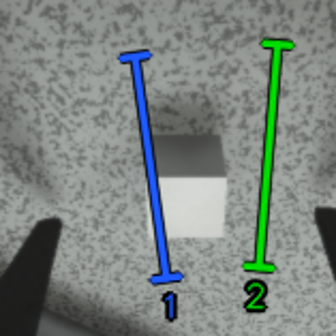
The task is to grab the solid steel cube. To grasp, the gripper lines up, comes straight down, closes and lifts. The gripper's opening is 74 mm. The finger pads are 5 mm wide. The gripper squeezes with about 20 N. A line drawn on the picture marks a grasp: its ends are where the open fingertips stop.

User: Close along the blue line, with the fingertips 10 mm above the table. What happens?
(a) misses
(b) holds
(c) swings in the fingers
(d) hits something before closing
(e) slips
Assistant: b
